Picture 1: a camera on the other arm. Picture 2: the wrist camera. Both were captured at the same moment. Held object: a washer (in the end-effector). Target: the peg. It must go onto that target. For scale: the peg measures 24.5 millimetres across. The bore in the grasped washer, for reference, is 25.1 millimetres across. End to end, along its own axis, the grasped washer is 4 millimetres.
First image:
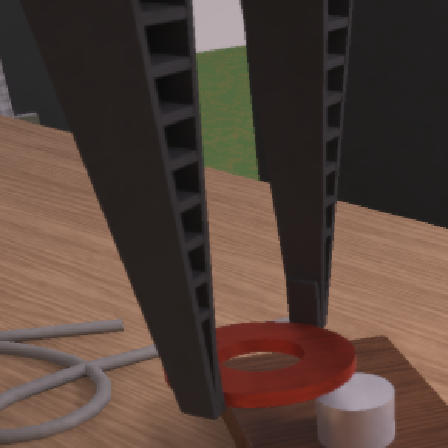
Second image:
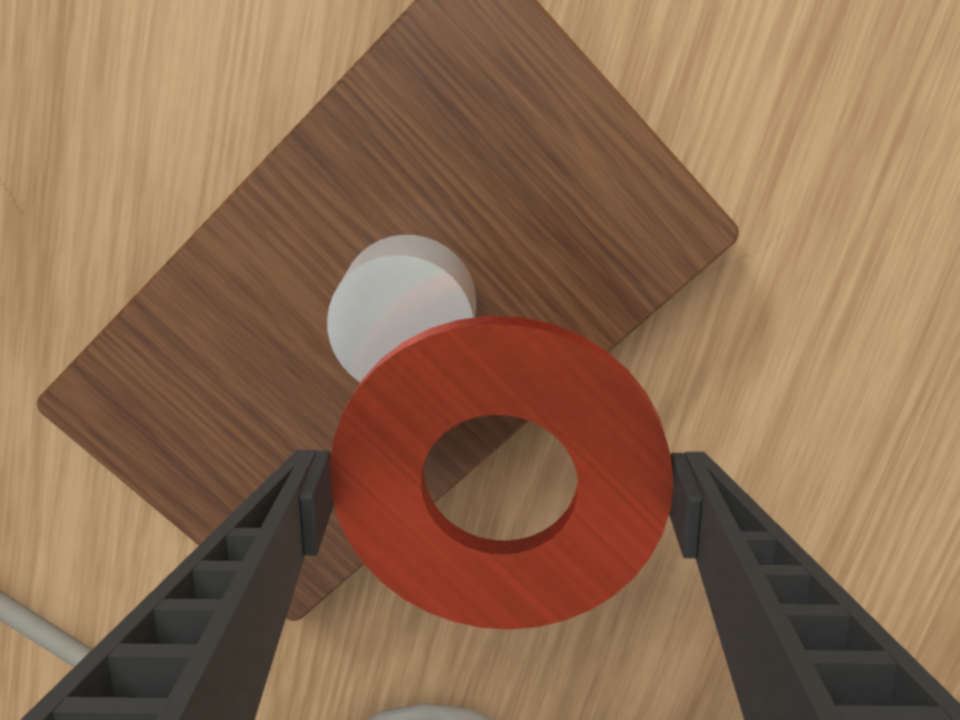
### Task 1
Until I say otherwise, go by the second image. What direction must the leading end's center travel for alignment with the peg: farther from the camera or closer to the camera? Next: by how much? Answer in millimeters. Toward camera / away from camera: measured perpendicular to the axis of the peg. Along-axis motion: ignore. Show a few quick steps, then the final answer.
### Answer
The second image: leading end at [500, 473], peg at [400, 326]
The first image: leading end at [262, 368], peg at [354, 391]
Let g be the gap along the axis, d the offset away from the second image's camera, and s the offset to the right in the second image
s ≈ 19.5 mm
In the second image it looks 17.8 mm out along the axis: 0.32 g + 0.93 d - 0.18 s = 17.8
In the first image it looks 7.3 mm out along the axis: 0.88 g + 0.26 d - 0.39 s = 7.3
Solving: g = 11.3 mm, d = 19.0 mm
So: 19.0 mm closer
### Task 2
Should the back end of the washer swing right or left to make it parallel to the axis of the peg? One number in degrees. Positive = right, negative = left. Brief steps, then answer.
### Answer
Leading end at [500, 473]
10 mm back along its center line: [496, 504]
If it were straight, that would be at [500, 502]
The difference has a component of 3.7 px left
At about 6.52 px/mm, that's 3.7 / 6.52 = 0.6 mm
Its back end leans asin(0.6 / 10) = 3° that way, so its leading end points right
So: 3
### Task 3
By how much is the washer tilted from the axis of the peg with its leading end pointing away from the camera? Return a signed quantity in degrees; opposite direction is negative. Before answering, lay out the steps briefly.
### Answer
Leading end at [500, 473]
10 mm back along its center line: [496, 504]
If it were straight, that would be at [500, 502]
The difference has a component of 2.1 px farther from the camera
At about 5.83 px/mm, that's 2.1 / 5.83 = 0.4 mm
Its back end leans asin(0.4 / 10) = 2° that way, so its leading end points closer to the camera
So: -2
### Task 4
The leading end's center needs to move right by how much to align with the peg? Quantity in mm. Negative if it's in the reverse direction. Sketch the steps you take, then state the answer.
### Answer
Leading end at [500, 473], peg at [400, 326]
Gap along the axis ≈ 11.4 mm
Pushed straight on, it lands at [500, 444]
Its miss has a component of 114.6 px right
Scale that way ≈ 5.87 px/mm
Offset = 114.6 / 5.87 = 19.5 mm
So: -19.5
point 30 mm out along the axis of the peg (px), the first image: [350, 299]
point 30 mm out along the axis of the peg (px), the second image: [379, 393]
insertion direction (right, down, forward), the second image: [0.02, -0.34, 0.94]
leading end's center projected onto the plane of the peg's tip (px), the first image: [266, 402]
